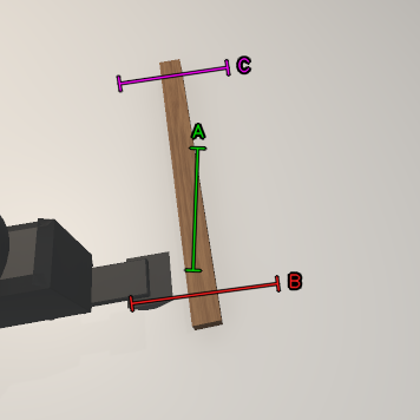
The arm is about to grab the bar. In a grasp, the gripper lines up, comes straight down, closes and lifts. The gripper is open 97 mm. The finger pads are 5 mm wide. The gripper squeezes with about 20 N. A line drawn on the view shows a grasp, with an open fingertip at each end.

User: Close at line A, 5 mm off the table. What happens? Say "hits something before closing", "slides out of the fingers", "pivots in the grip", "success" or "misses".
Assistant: hits something before closing
